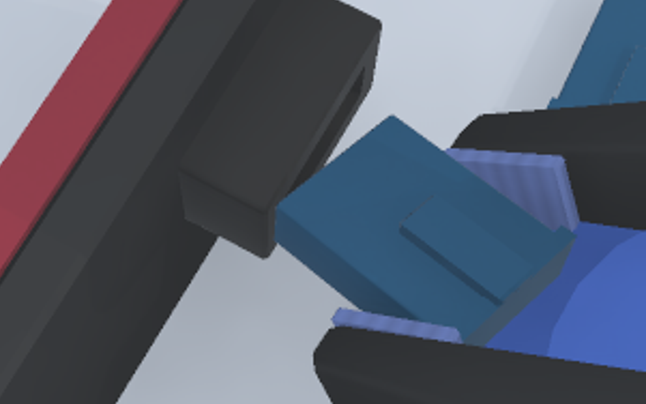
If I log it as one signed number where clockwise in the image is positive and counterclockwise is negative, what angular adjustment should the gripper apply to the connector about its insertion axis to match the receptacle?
-13°

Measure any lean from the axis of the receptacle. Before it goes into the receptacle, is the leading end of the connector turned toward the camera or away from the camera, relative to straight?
away

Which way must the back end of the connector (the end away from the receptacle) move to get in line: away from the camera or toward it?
Away from the camera

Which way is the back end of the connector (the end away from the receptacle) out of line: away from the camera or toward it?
Toward it

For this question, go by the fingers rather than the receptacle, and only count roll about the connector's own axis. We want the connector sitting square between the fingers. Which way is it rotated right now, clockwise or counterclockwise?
Right now it's rotated clockwise, by 2°.

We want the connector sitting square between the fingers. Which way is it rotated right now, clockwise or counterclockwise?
Right now it's rotated clockwise, by 2°.

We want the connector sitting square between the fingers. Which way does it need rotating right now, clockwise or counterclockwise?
It needs rotating counterclockwise, by 2°.

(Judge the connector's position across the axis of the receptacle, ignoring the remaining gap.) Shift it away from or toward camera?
Away

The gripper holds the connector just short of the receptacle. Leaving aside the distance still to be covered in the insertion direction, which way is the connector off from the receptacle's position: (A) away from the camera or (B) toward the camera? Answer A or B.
B

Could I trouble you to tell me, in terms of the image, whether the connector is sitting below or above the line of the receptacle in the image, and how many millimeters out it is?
Below, 3 mm

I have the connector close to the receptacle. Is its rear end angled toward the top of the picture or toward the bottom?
Bottom
